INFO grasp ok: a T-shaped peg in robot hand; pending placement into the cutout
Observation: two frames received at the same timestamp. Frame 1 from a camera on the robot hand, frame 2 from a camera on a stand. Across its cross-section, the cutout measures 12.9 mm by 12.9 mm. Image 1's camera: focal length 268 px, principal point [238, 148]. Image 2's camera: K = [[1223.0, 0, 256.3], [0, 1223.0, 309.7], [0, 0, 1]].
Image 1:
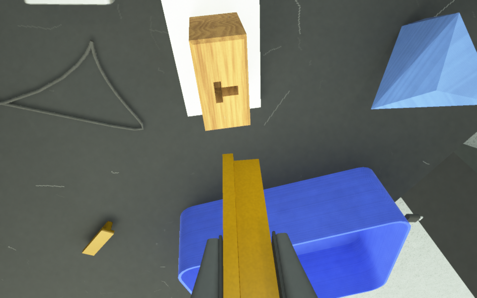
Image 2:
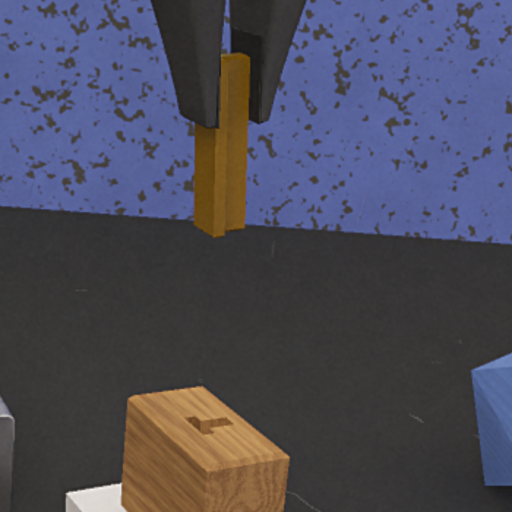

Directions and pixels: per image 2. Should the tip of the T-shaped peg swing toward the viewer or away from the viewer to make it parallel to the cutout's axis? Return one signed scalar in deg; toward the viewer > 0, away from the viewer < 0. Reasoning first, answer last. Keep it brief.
If it were straight, the T-shaped peg would be seen about 75° from end-on
It's seen about 72° from end-on
Its rear end leans 75 - 72 = 3° toward the viewer, so its tip points away from the viewer
=> 3
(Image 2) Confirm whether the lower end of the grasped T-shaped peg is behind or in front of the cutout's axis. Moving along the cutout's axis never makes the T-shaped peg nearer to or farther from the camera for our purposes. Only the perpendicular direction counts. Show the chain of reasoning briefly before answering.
Image 2: tip at [222, 230], cutout at [211, 423]
Image 1: tip at [241, 163], cutout at [226, 91]
Let g be the gap along the axis, d the offset away from image 2's camera, and s the offset to the right in image 2
s ≈ -2.3 mm
In image 2 it looks 56.7 mm out along the axis: 0.91 g + 0.41 d = 56.7
In image 1 it looks 26.1 mm out along the axis: 0.5 g - 0.71 d + 0.5 s = 26.1
Solving: g = 60.4 mm, d = 4.2 mm
=> Behind
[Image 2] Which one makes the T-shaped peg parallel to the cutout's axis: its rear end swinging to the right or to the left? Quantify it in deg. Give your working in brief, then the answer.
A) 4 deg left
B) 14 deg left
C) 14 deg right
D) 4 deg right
Tip at [222, 230]
50 mm back along its center line: [226, 60]
If it were straight, that would be at [237, 59]
The difference has a component of 11.6 px to the left
At about 3.57 px/mm, that's 11.6 / 3.57 = 3.2 mm
Its rear end leans asin(3.2 / 50) = 4° that way, so its tip points to the right
=> D
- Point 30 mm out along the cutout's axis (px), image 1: [232, 124]
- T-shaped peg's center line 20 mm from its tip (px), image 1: [245, 210]
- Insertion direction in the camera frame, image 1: [-0.13, -0.66, 0.74]
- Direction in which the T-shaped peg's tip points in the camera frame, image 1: [-0.05, -0.67, 0.74]
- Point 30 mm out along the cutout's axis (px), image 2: [220, 332]
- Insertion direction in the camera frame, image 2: [-0.10, 0.94, 0.32]
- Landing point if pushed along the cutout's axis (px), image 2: [204, 417]
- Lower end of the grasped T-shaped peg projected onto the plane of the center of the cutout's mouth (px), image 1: [225, 84]
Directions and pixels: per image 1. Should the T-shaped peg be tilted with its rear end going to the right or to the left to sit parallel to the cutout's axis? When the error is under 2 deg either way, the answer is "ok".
Right
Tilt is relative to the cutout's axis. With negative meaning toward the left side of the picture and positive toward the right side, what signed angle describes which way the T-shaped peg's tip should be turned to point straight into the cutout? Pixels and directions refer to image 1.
-5°
